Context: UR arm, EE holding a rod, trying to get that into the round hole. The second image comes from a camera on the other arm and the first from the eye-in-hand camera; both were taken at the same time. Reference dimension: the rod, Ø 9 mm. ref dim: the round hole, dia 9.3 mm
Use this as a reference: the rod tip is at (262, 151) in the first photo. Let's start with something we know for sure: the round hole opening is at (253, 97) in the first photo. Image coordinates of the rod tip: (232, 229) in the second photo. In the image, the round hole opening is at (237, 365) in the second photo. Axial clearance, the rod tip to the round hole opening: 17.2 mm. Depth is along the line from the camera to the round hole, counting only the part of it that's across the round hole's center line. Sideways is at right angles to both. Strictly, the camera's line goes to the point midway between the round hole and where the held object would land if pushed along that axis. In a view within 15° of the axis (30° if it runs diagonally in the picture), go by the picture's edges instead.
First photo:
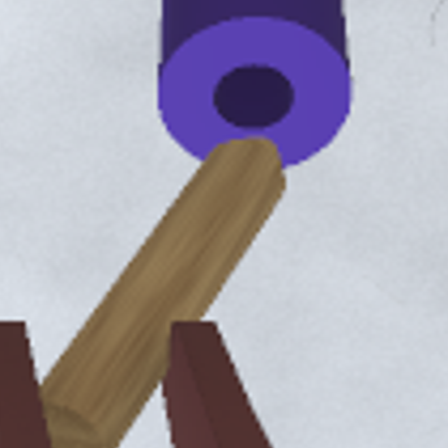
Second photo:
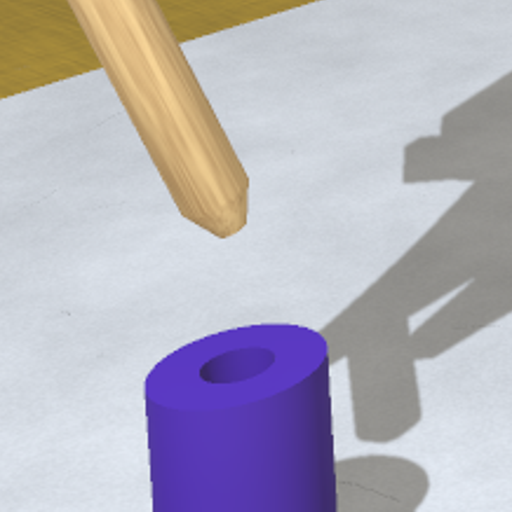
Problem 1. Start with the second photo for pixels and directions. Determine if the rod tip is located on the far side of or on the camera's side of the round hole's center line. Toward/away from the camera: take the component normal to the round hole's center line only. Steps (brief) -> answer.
The second photo: tip at (232, 229), round hole at (237, 365)
The first photo: tip at (262, 151), round hole at (253, 97)
Let g be the gap along the axis, d the offset away from the second photo's camera, and s the offset to the right in the second photo
s ≈ 0.5 mm
In the second photo it looks 17.3 mm out along the axis: 0.9 g + 0.44 d = 17.3
In the first photo it looks 6.0 mm out along the axis: 0.56 g - 0.83 d + 0.05 s = 6.0
Solving: g = 17.1 mm, d = 4.3 mm
=> Far side
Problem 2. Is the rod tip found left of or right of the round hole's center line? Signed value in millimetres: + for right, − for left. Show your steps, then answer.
Tip at (232, 229), round hole at (237, 365)
Gap along the axis ≈ 17.2 mm
Pushed straight in, it lands at (240, 349)
Its miss has a component of 4.3 px right
Scale that way ≈ 8.3 px/mm
Offset = 4.3 / 8.3 = 0.5 mm
=> 0.5
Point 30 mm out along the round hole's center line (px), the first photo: (257, 253)
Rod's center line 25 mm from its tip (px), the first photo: (177, 273)
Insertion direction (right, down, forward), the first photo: [0.19, -0.60, 0.78]
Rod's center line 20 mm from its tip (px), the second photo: (166, 103)
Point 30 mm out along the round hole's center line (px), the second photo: (223, 151)
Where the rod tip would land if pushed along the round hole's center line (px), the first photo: (259, 67)
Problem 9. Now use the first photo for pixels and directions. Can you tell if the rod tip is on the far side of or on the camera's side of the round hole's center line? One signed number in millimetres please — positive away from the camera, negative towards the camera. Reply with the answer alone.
-4.2
